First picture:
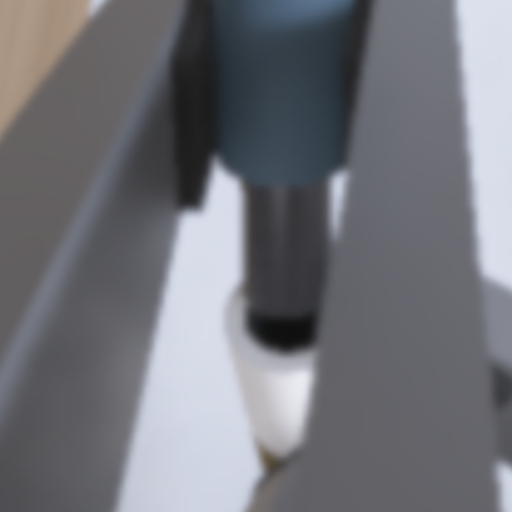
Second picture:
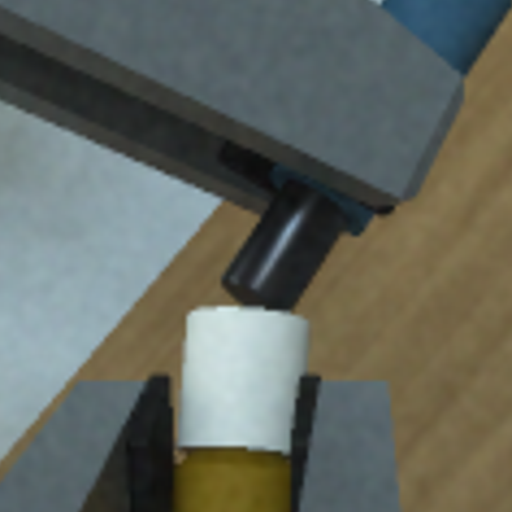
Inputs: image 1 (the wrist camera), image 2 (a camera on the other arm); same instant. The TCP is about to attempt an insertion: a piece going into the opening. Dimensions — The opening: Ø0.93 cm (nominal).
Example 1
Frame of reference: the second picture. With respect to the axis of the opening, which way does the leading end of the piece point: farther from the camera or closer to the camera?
Closer
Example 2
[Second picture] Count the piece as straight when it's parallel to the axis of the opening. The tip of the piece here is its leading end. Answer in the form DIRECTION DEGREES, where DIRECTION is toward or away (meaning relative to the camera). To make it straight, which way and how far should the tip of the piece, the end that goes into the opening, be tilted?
away 3
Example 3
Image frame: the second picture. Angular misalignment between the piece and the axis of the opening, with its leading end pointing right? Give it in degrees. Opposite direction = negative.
-28
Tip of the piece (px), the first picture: [287, 296]
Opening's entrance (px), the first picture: [293, 311]
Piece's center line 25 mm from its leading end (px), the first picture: [283, 28]
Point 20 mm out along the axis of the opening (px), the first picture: [260, 167]
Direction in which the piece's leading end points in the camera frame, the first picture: [-0.01, 0.97, 0.23]
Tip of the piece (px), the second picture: [251, 301]
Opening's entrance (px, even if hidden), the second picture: [249, 320]
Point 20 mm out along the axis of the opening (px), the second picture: [263, 135]
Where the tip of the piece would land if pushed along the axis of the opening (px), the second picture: [250, 320]
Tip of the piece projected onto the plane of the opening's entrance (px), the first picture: [290, 310]
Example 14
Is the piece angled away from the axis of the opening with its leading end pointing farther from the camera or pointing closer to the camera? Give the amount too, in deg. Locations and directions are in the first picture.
Closer, 26 degrees
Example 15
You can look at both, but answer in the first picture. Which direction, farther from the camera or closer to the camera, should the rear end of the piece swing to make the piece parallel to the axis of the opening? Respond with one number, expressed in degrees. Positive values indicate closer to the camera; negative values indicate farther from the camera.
+26
